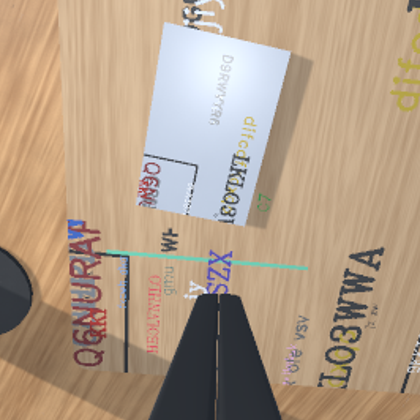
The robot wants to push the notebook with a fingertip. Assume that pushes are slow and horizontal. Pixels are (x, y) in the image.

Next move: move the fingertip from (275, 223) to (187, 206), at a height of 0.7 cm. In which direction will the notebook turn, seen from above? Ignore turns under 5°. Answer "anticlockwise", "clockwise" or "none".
clockwise
